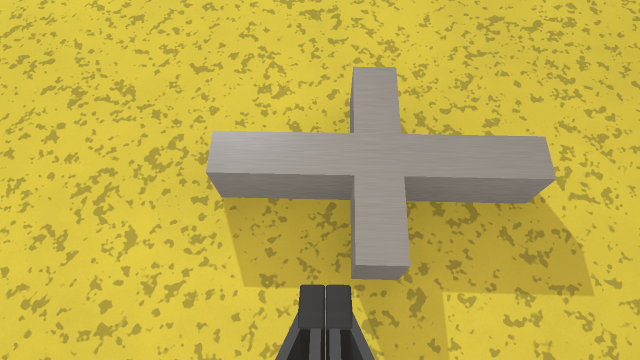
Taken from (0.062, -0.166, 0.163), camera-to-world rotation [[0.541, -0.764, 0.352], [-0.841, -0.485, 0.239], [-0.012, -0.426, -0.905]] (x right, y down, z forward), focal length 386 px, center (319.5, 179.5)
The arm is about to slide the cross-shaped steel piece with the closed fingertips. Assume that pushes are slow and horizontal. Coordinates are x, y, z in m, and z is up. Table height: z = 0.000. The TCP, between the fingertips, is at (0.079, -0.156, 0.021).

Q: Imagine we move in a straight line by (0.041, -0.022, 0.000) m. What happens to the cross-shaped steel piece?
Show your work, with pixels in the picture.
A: The push goes from (325, 301) to (431, 238).
In the picture, it goes mostly right.
The center of mass is at (374, 168). Projected to the push's height, it's at (376, 159).
The push's line passes below the center of mass.
Pushing right, below the center of mass, turns it counterclockwise.
Answer: It slides, and turns counterclockwise by about 20° (seen from above).

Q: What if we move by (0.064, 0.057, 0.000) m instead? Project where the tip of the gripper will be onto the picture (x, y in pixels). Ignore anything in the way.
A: (294, 105)
